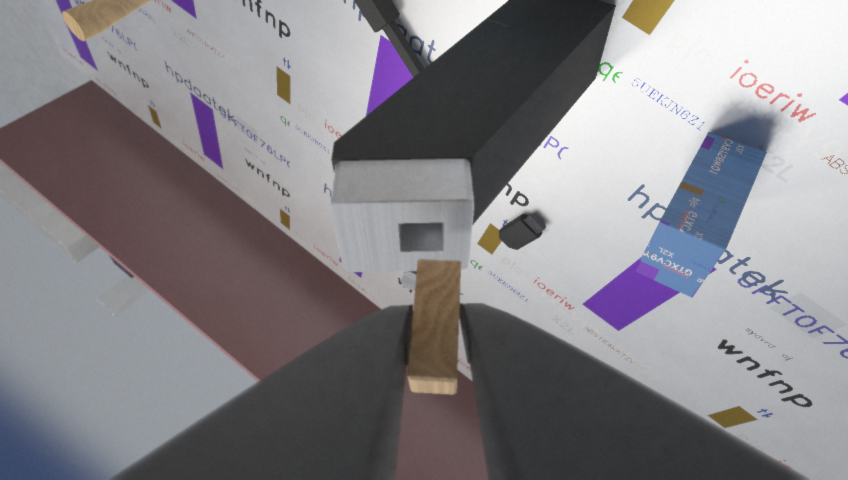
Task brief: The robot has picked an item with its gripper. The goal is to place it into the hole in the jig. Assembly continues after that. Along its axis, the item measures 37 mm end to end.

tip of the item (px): (439, 269)
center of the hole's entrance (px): (421, 237)
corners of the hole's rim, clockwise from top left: (398, 223), (444, 222), (443, 251), (400, 251)
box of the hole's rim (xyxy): [398, 222, 444, 251]
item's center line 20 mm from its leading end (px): (436, 328)
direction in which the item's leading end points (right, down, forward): [0.07, -0.85, 0.52]
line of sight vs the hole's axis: 50 degrees
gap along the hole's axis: 15.7 mm
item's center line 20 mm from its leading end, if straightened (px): (442, 324)
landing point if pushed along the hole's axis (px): (438, 231)
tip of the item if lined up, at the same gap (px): (422, 275)
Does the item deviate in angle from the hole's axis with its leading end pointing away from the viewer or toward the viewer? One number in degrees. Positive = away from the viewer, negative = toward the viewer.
-8
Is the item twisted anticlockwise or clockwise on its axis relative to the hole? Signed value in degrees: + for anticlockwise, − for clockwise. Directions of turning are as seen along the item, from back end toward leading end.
1
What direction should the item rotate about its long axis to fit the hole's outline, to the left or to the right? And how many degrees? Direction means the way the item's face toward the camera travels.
1 degree right
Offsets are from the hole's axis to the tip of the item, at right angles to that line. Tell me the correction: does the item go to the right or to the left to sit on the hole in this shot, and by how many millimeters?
To the left, 5.7 millimeters
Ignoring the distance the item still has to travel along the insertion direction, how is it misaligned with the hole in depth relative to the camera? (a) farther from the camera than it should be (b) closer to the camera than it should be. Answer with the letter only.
b
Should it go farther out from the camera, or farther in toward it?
Farther out from the camera, 3.2 mm.
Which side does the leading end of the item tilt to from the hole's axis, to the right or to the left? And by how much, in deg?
5 degrees right
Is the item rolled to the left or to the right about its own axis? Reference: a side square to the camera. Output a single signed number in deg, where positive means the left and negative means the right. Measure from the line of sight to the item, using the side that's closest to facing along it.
2
